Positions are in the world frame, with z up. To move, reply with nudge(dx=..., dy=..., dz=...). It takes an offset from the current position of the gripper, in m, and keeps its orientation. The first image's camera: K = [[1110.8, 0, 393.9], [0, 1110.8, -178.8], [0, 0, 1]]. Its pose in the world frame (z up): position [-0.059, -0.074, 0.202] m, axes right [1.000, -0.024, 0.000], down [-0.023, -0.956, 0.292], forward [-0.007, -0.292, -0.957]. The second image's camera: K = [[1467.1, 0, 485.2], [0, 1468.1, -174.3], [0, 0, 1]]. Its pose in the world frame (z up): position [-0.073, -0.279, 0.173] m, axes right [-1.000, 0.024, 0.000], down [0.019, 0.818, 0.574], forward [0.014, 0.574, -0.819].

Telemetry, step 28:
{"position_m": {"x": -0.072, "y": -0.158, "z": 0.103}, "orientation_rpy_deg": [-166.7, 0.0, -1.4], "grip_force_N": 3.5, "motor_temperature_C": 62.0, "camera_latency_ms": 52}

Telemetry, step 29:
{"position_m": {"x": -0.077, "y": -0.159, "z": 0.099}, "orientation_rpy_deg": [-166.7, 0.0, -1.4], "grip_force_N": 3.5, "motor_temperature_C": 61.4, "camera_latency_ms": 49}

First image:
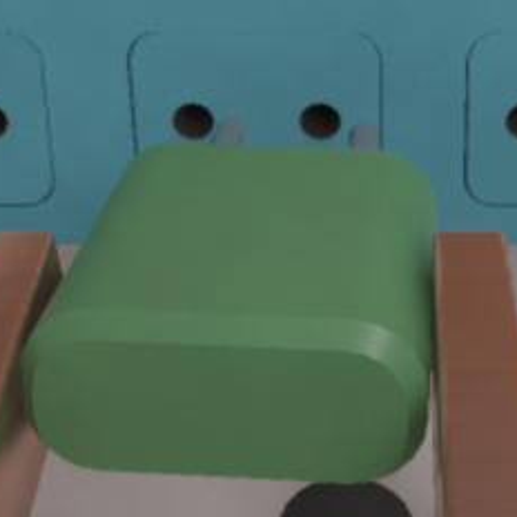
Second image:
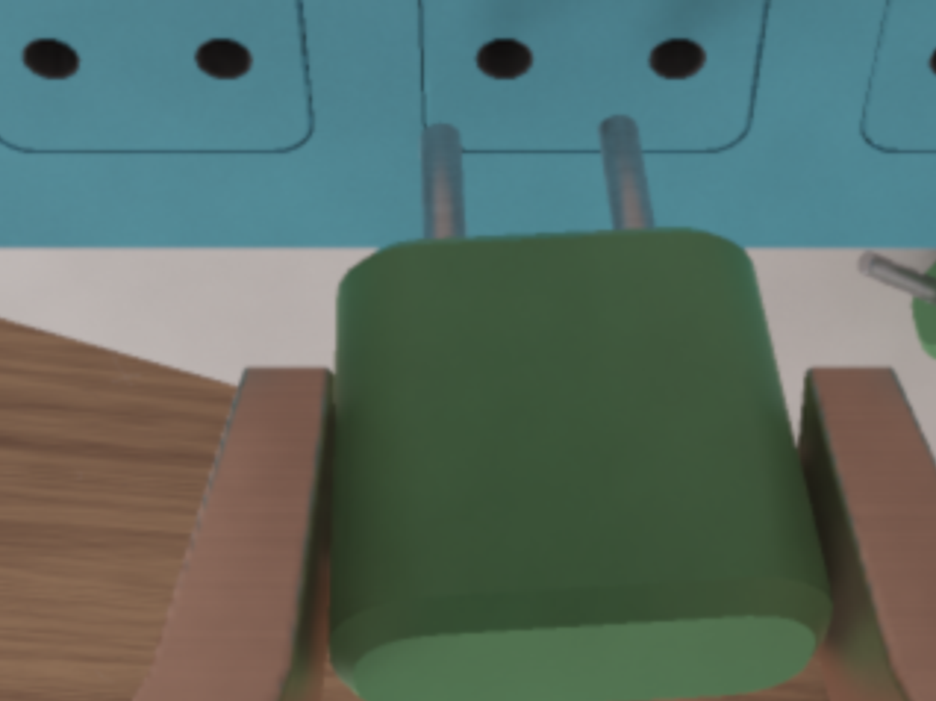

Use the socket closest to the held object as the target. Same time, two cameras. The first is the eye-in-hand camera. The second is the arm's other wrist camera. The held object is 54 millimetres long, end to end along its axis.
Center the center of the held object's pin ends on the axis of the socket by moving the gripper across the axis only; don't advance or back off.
nudge(dx=-0.007, dy=-0.003, dz=0.000)
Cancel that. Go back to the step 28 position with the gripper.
nudge(dx=0.005, dy=0.001, dz=0.004)
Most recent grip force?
3.5 N
